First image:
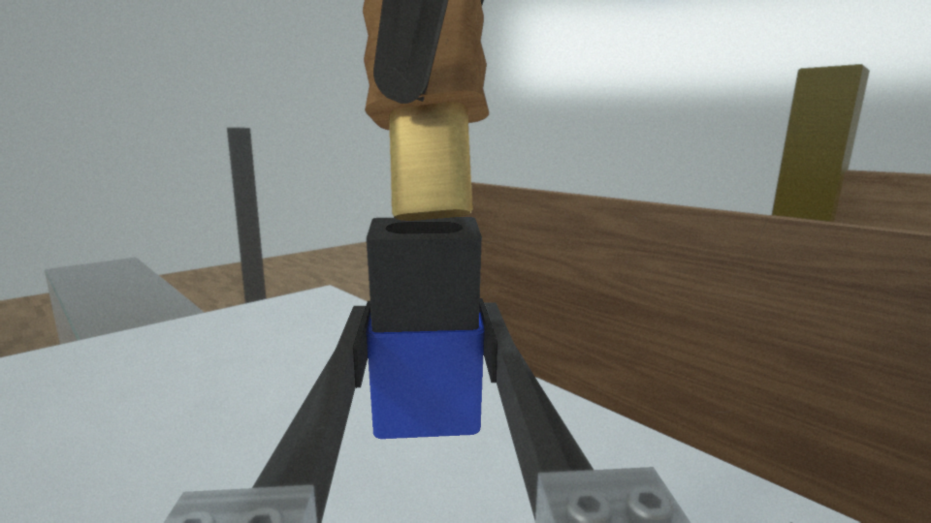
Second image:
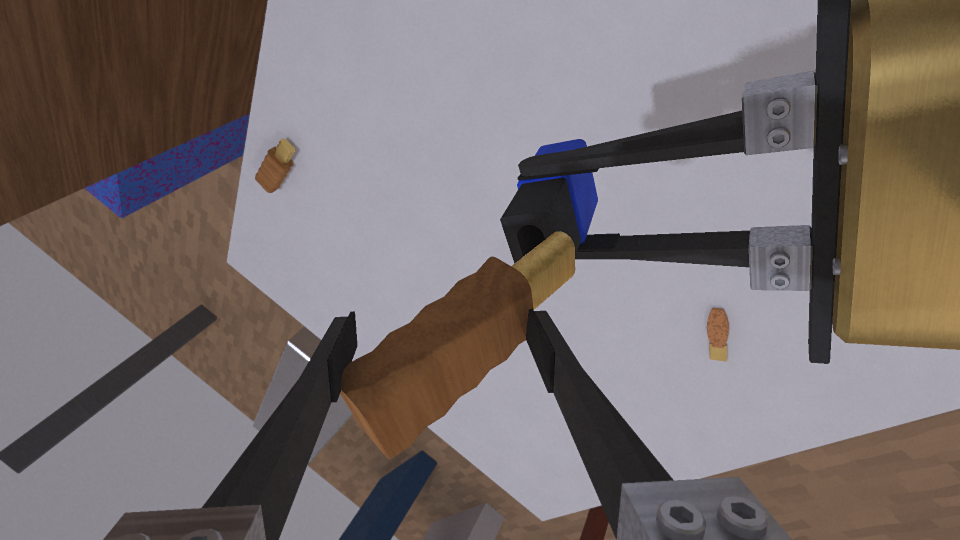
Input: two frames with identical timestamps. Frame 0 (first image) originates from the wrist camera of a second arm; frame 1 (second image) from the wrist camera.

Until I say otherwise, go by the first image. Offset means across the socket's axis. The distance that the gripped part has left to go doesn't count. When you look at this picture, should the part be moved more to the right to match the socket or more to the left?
left
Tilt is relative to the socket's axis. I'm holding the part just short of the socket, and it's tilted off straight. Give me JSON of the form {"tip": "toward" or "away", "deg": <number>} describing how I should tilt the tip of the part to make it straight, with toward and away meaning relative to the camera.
{"tip": "away", "deg": 29.3}
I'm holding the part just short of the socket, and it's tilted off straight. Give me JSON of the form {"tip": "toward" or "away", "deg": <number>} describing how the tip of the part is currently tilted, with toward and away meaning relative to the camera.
{"tip": "toward", "deg": 29.3}
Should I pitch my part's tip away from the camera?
Yes.
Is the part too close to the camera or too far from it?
Too close
